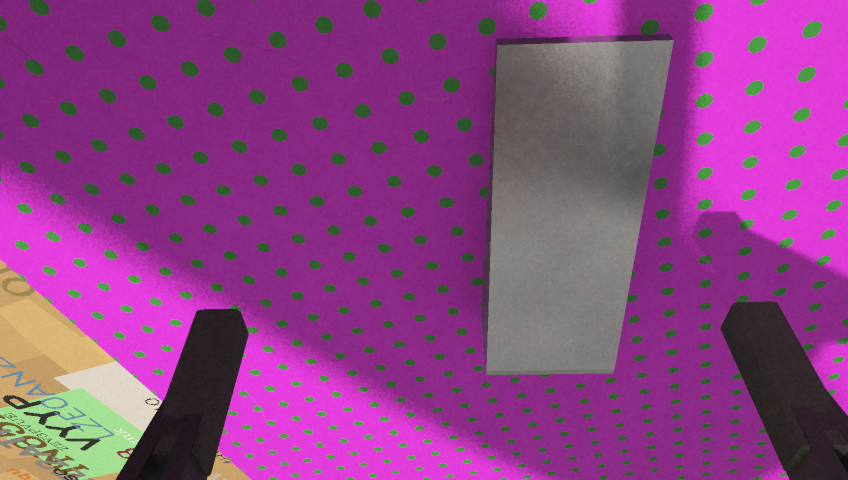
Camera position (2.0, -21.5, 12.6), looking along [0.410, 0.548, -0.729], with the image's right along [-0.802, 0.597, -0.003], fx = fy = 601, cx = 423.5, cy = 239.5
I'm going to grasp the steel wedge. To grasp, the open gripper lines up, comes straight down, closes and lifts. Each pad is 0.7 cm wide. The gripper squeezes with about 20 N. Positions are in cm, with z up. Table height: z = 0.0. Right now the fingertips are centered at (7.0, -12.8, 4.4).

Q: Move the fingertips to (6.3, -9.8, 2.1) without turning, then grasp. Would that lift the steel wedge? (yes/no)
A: no

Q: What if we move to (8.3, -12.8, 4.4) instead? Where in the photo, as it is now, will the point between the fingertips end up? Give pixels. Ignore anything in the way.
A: (433, 341)

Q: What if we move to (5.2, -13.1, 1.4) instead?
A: (529, 184)

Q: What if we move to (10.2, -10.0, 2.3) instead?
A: (435, 356)

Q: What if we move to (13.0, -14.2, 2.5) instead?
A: (257, 321)

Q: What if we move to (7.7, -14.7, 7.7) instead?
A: (394, 435)

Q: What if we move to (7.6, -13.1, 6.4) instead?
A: (454, 408)

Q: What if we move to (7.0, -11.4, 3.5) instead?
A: (512, 318)

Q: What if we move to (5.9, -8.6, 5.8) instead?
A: (629, 442)
